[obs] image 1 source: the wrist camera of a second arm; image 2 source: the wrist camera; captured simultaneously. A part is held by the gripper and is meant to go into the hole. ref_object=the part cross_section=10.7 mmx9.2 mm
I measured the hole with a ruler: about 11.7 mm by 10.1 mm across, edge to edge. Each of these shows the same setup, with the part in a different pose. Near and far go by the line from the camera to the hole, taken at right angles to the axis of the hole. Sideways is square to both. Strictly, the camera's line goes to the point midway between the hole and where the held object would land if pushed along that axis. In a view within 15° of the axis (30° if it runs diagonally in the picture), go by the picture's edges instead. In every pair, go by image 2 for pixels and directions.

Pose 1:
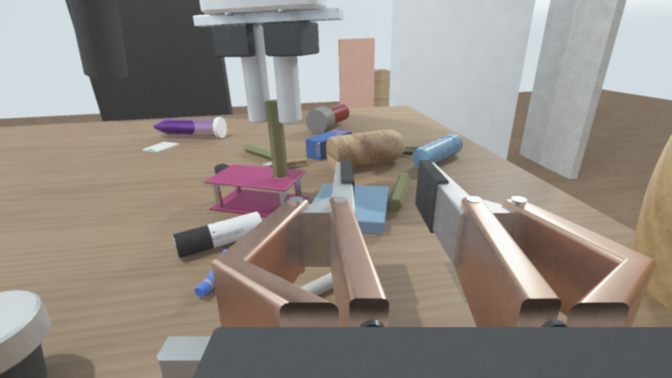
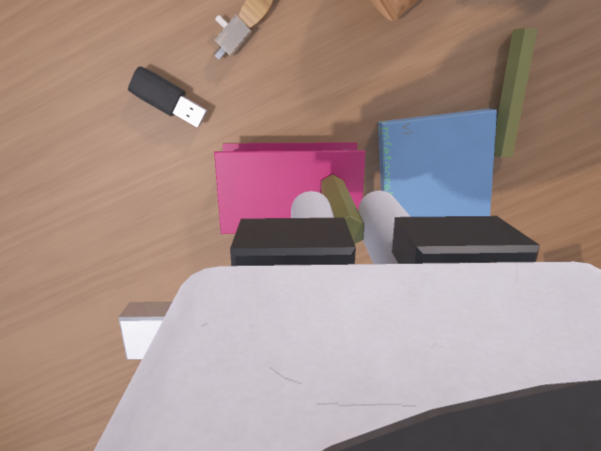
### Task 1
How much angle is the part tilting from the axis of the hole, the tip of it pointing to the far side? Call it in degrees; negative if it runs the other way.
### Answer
0
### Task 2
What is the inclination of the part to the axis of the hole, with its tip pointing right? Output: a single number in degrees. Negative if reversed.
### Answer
0
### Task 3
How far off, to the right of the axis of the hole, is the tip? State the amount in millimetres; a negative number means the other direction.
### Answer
0.0
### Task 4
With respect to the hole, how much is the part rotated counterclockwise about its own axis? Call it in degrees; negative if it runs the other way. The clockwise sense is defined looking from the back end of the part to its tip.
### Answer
0
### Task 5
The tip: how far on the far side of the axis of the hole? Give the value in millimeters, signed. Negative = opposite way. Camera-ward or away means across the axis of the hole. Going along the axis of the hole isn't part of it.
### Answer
0.0
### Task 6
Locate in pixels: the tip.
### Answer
[332, 186]
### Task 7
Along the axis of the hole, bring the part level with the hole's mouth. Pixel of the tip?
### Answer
[332, 186]

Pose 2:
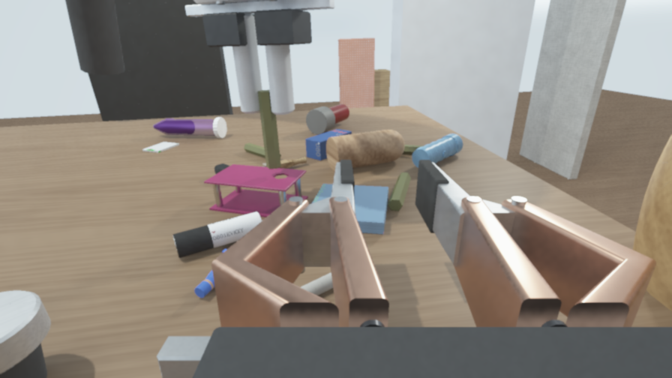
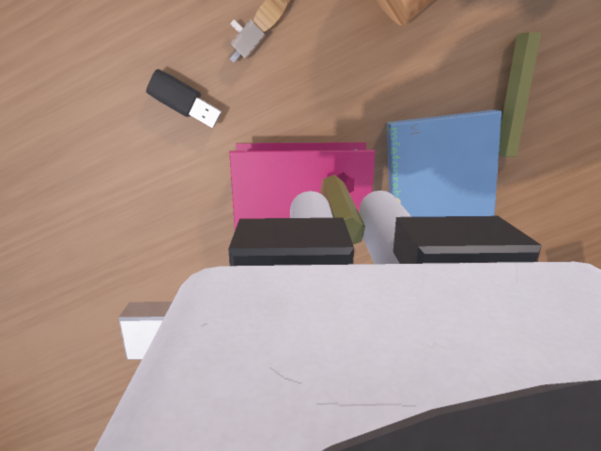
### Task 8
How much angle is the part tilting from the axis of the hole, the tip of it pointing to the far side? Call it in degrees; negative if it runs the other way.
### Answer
0
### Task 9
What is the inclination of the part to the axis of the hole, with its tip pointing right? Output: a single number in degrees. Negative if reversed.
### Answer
0
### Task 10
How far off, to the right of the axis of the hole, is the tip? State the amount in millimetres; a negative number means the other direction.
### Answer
-4.6
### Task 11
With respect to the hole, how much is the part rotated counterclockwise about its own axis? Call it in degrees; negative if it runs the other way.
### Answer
-10
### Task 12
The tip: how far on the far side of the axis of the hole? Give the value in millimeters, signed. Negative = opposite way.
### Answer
-3.1
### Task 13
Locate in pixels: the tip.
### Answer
[332, 186]
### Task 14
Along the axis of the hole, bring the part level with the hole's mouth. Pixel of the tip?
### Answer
[330, 182]

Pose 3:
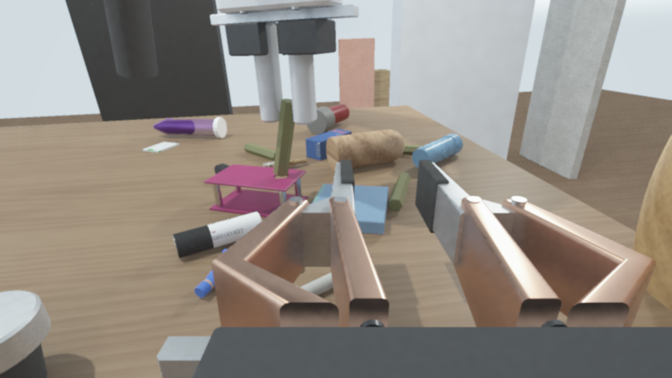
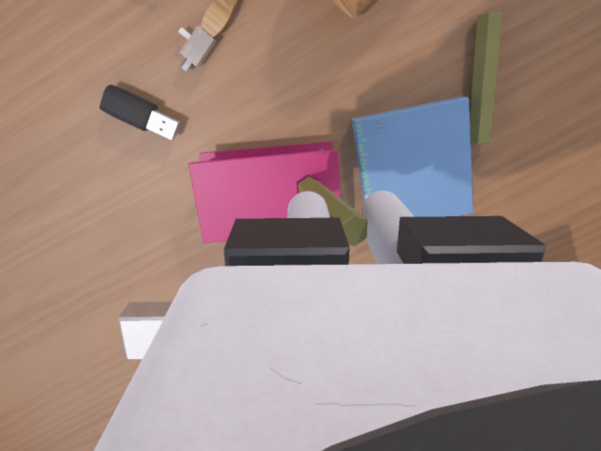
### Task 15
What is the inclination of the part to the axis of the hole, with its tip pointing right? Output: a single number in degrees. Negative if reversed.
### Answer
-13
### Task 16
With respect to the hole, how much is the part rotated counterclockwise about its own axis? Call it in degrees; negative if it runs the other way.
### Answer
-3
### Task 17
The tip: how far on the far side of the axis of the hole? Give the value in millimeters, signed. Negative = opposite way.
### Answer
0.0
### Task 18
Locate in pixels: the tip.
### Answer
[308, 188]
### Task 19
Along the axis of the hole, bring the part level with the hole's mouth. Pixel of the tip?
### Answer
[308, 187]

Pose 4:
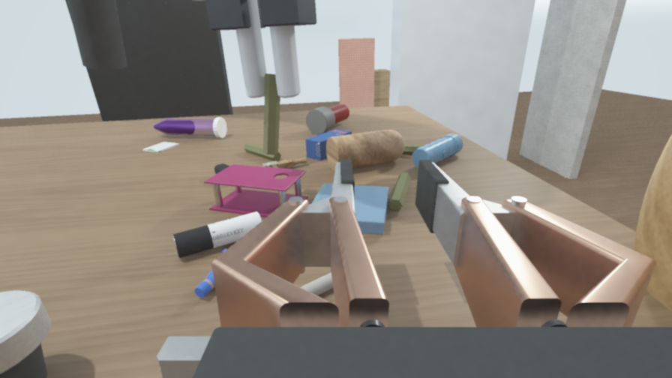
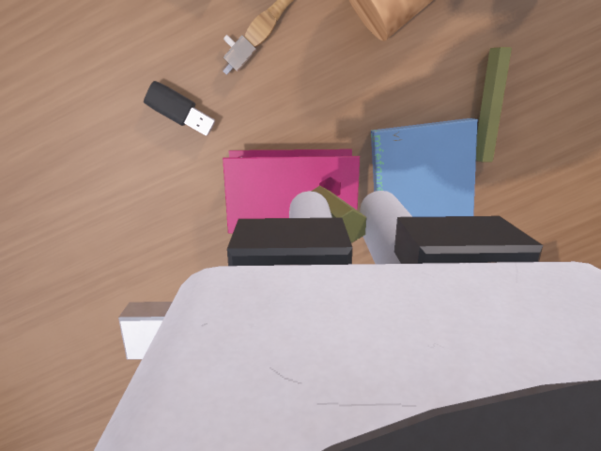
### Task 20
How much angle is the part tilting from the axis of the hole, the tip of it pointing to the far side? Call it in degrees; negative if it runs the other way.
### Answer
3
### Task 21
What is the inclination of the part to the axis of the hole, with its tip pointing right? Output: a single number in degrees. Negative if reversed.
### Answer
-7
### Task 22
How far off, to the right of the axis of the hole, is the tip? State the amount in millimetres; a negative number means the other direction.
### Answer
-5.9
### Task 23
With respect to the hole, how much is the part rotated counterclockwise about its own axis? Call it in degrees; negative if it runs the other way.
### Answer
0
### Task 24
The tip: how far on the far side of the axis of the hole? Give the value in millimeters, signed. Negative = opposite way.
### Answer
-2.7
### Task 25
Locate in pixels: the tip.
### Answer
[319, 197]
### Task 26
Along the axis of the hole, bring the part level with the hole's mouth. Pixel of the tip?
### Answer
[316, 188]
